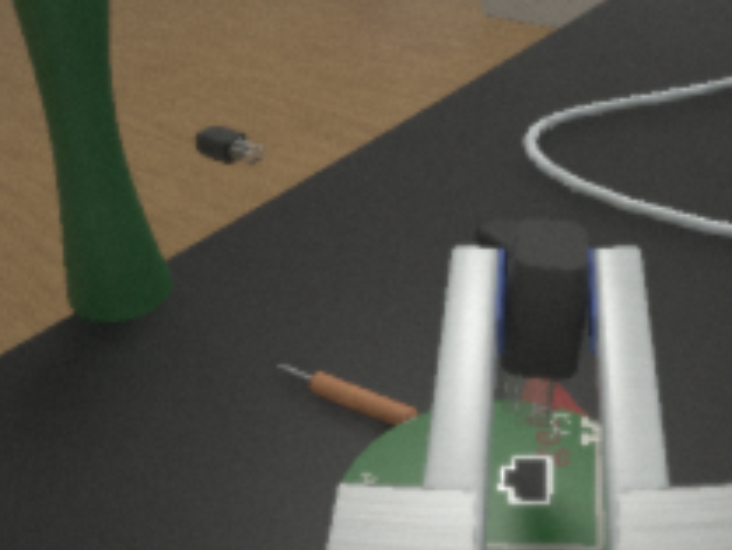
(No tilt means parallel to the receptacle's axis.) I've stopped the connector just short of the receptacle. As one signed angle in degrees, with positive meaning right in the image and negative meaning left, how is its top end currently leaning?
5.3°

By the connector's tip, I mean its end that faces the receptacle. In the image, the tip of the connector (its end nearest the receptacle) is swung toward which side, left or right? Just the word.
left

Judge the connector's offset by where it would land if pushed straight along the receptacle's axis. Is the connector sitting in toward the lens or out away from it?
out
